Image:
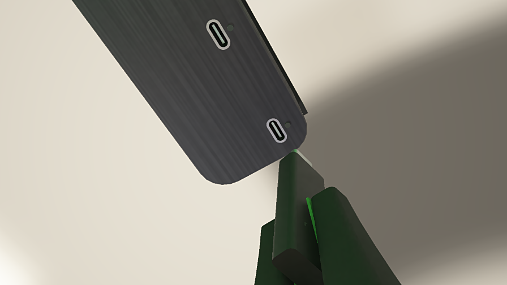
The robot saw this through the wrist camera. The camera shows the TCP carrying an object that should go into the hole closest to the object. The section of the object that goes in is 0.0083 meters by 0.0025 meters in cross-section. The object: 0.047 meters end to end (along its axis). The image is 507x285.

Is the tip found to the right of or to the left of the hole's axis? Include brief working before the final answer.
Tip at (301, 158), hole at (276, 130)
Gap along the axis ≈ 25.7 mm
Pushed straight in, it lands at (288, 123)
Its miss has a component of 13.2 px to the right
Scale that way ≈ 2.85 px/mm
Offset = 13.2 / 2.85 = 4.6 mm
Answer: Right
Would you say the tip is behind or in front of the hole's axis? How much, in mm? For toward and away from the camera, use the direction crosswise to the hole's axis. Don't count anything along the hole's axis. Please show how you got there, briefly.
Tip at (301, 158), hole at (276, 130)
Gap along the axis ≈ 25.7 mm
Pushed straight in, it lands at (288, 123)
Its miss has a component of 3.0 px toward the viewer
Scale that way ≈ 2.55 px/mm
Offset = 3.0 / 2.55 = 1.2 mm
Answer: 1.2 mm in front
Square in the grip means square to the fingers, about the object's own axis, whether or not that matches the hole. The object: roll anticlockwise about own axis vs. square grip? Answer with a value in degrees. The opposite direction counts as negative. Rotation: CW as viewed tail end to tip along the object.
5
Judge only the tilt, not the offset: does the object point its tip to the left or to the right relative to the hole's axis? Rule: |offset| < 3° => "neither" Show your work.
Tip at (301, 158)
30 mm back along its center line: (302, 221)
If it were straight, that would be at (324, 218)
The difference has a component of 21.8 px to the left
At about 4.13 px/mm, that's 21.8 / 4.13 = 5.3 mm
Its tail end leans asin(5.3 / 30) = 10° that way, so its tip points to the right
Answer: Right
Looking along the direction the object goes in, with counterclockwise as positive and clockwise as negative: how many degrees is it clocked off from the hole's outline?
15°
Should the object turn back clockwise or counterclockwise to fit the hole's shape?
clockwise
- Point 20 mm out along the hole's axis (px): (285, 157)
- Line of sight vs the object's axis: 30°
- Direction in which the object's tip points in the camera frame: [0.09, -0.48, 0.88]
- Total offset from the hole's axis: 4.8 mm
